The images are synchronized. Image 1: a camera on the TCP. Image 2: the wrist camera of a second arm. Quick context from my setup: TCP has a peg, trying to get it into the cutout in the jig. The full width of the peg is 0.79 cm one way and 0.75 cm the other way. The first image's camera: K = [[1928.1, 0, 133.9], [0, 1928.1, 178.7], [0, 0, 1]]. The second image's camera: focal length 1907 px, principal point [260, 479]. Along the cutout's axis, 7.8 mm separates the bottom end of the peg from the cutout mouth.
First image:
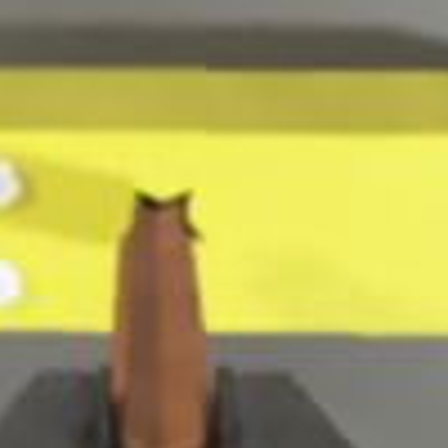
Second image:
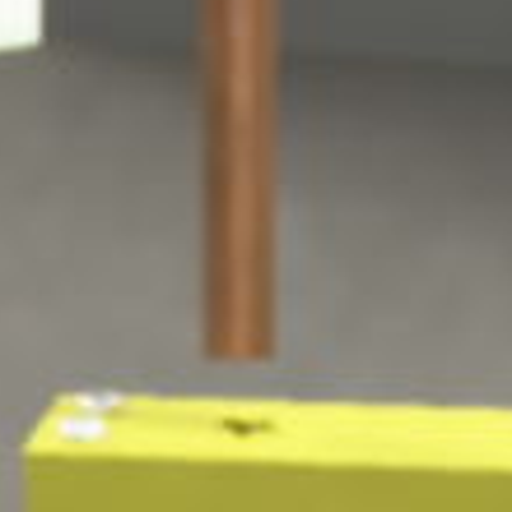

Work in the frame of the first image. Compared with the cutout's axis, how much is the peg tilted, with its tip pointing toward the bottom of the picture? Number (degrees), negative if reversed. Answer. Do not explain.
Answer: 1.1
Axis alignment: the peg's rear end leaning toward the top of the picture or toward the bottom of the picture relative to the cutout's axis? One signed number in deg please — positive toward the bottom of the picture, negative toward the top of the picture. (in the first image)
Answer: -1.1
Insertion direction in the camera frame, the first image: [0.00, -0.18, 0.98]
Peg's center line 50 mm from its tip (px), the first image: [159, 362]
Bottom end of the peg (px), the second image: [239, 357]
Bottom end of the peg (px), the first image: [155, 233]
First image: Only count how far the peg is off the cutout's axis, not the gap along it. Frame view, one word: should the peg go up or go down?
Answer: down
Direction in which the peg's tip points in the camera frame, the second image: [0.00, 0.96, 0.29]
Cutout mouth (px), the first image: [163, 226]
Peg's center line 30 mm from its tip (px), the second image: [239, 84]
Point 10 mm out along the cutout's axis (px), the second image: [246, 340]
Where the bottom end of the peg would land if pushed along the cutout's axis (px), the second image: [238, 424]
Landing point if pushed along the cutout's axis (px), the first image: [154, 217]
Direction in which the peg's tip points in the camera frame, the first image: [0.00, -0.17, 0.99]
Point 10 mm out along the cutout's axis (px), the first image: [164, 247]
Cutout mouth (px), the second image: [245, 426]
